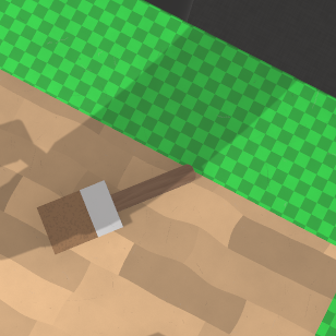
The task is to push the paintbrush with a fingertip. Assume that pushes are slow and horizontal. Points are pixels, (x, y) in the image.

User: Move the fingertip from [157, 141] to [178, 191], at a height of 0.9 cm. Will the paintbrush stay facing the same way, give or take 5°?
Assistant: No.
